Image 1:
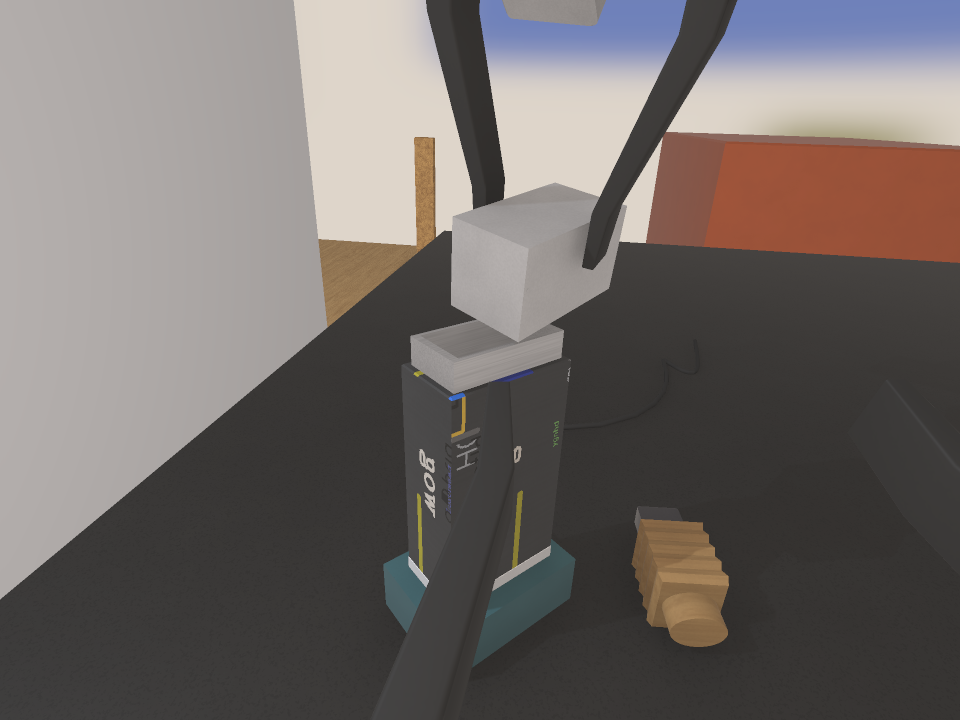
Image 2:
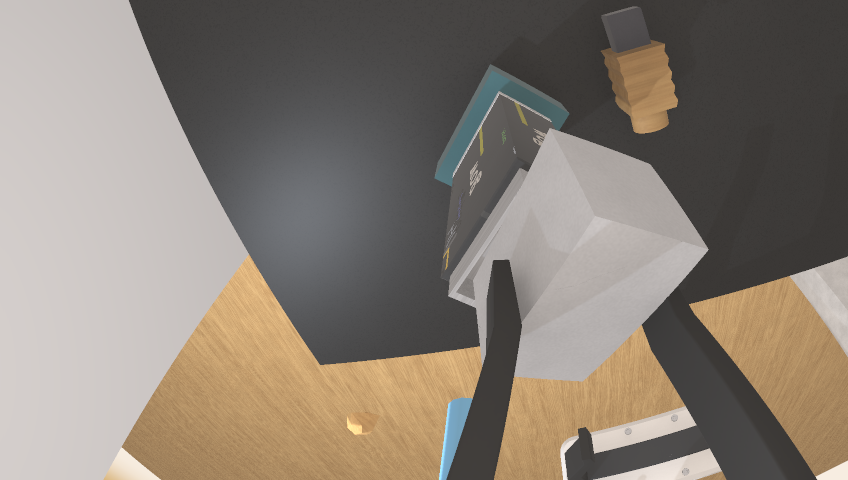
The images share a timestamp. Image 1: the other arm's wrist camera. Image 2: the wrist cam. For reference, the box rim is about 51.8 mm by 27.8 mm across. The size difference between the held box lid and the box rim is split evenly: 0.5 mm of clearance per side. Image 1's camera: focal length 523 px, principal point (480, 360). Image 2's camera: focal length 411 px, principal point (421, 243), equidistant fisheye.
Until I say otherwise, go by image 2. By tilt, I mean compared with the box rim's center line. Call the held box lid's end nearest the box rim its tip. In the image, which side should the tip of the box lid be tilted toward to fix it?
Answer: Right
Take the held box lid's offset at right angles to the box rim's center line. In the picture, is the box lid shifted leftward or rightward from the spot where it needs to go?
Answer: It's shifted rightward.
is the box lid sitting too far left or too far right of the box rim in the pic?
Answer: too far right
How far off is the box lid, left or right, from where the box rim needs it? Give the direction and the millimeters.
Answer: 14.8 mm right
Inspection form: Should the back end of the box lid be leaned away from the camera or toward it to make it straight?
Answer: The back end should be leaned 11° toward the camera.
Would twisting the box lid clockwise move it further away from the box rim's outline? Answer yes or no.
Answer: No
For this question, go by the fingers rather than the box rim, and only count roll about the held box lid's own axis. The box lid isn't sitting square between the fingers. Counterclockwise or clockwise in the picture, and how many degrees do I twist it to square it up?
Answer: Counterclockwise, 15°
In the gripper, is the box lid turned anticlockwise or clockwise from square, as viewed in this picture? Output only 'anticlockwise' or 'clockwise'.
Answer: clockwise
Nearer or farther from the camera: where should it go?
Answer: farther
